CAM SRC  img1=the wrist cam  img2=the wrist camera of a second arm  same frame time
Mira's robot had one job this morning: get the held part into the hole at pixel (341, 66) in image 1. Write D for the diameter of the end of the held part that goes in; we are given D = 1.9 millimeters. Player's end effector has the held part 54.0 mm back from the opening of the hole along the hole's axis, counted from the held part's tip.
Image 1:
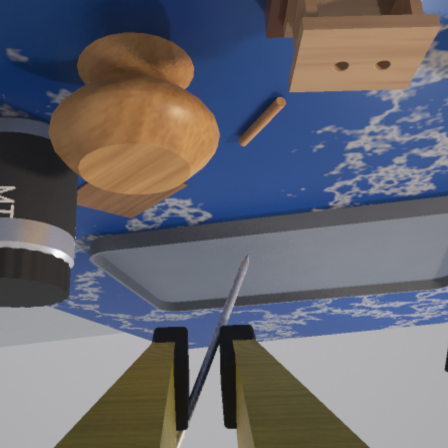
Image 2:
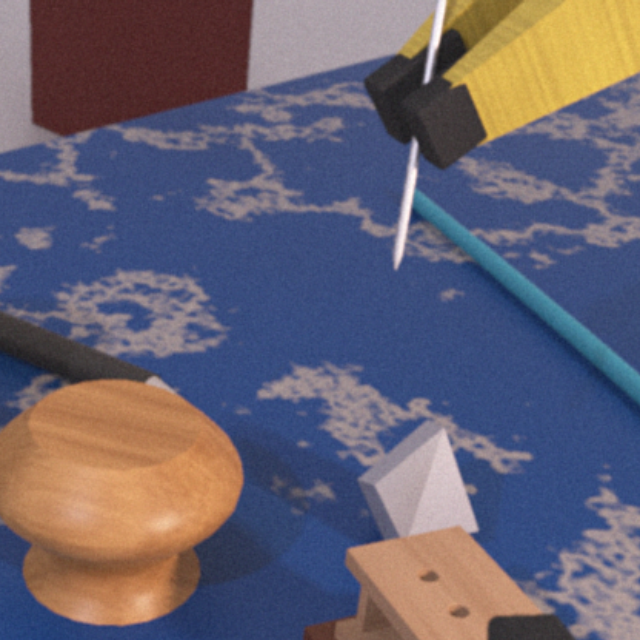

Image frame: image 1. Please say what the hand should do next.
Tilt the held part's back end 18 degrees to the right and 20 degrees away from the viewer, pivoting on its tip. Shift the held part 28.1 mm to the right and 5.5 mm away from the viewer. Then push it straight in.
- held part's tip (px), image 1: [248, 254]
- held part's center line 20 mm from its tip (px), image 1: [222, 323]
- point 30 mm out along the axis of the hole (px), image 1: [353, 163]
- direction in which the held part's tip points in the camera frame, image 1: [0.33, -0.76, 0.55]
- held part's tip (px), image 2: [395, 270]
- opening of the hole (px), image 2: [428, 575]
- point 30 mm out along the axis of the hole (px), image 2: [451, 449]
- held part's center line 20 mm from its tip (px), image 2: [412, 167]
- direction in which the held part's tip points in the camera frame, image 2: [-0.16, 0.98, 0.11]
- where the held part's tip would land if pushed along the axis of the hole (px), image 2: [361, 496]
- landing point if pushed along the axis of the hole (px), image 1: [237, 69]

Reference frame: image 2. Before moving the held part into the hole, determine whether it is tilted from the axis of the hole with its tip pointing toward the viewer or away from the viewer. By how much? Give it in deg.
26 degrees toward

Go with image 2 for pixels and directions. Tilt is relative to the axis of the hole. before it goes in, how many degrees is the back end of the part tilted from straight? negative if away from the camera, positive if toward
-26°

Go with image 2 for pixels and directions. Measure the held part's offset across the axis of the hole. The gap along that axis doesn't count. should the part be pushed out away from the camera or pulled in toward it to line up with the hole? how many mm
pulled in toward the camera, 23.6 mm

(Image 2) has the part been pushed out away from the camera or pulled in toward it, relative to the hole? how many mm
pushed out away from the camera, 23.6 mm
